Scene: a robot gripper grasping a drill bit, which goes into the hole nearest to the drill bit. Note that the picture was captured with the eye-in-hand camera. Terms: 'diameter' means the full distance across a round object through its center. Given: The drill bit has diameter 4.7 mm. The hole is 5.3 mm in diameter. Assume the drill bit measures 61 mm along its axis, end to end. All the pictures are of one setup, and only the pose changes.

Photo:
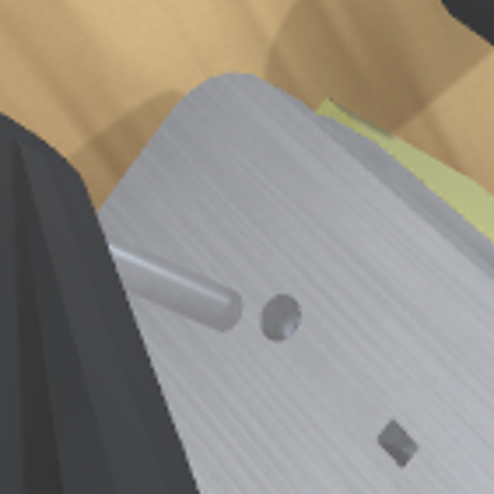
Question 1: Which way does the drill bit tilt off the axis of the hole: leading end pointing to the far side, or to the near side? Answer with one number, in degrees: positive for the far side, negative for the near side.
-3
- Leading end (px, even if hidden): [228, 311]
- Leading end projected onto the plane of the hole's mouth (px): [259, 324]
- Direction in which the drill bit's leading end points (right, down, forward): [0.75, 0.38, 0.54]

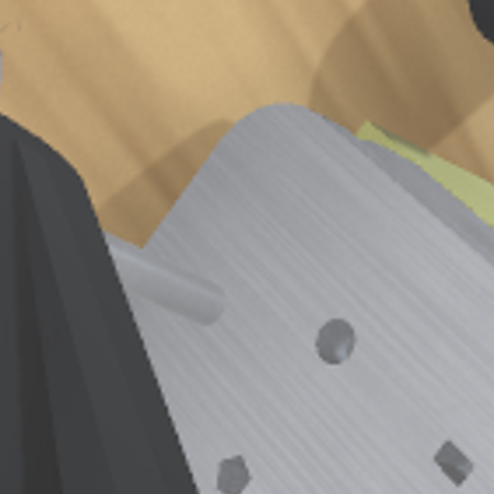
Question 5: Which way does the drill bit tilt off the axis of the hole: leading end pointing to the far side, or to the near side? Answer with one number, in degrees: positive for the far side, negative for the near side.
1
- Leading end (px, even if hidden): [210, 305]
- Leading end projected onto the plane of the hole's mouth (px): [312, 342]
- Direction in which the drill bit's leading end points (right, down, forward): [0.70, 0.38, 0.60]

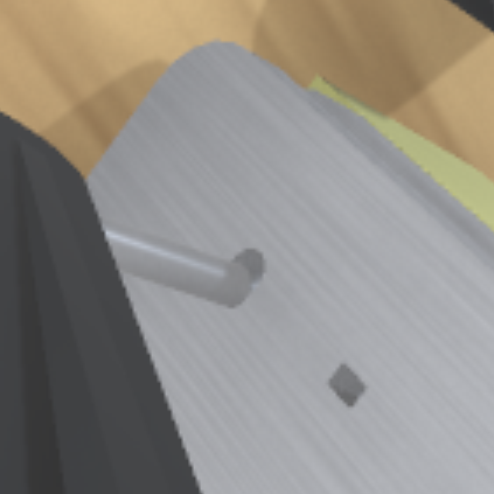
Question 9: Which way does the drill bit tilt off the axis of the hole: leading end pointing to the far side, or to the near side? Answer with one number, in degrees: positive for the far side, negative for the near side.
2
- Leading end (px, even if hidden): [236, 287]
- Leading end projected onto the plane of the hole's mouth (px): [256, 296]
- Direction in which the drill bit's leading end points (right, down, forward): [0.77, 0.32, 0.55]

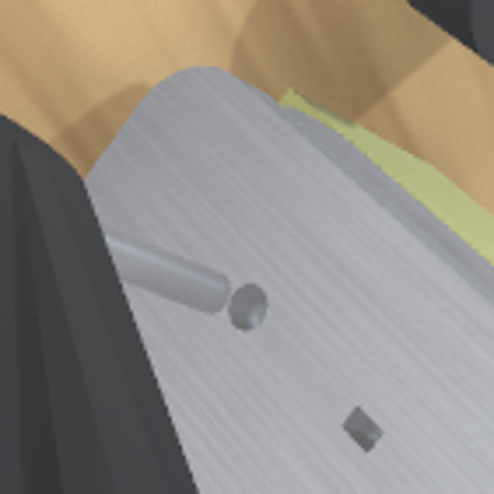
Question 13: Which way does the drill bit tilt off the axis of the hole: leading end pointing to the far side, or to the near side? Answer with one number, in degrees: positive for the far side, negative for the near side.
0
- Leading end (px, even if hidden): [215, 294]
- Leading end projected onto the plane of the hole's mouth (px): [247, 307]
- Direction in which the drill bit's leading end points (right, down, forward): [0.72, 0.35, 0.61]

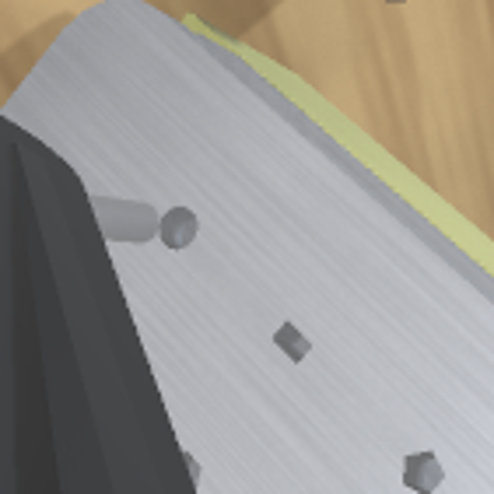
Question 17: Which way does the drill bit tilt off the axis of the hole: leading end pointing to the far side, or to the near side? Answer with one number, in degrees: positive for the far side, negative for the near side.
9
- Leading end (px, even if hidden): [141, 222]
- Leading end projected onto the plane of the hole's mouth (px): [196, 243]
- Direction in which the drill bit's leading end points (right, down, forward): [0.51, 0.15, 0.85]

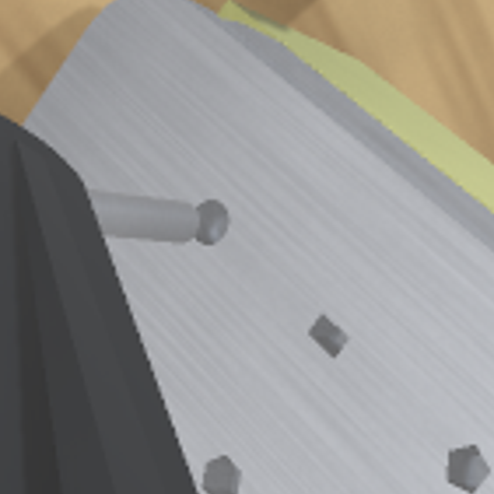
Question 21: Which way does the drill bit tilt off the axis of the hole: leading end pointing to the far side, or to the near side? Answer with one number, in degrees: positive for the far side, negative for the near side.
6
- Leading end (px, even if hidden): [183, 222]
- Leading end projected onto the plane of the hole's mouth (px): [218, 232]
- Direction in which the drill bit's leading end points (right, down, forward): [0.63, 0.15, 0.76]
